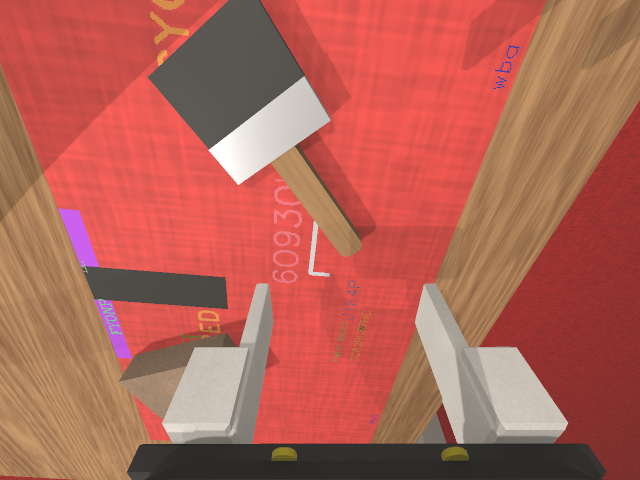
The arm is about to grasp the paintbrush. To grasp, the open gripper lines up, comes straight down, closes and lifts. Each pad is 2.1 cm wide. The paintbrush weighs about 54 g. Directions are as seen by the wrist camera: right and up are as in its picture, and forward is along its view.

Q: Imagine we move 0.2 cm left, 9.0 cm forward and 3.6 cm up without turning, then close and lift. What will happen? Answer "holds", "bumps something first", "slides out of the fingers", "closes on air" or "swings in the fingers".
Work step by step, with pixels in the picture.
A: Open fingertips: [289, 222] and [371, 222]
Their height above the table: 0.8 cm
Way in: clear.
The fingers overlap it by 0.4 cm from their tips.
Width at the pads: 3.3 cm
Once gripped, the pads press on it head-on.
Weight: about 54 g
Center of mass: [271, 135], 6.9 cm horizontally from the middle of where it's gripped
The pads can hold that.
Answer: holds
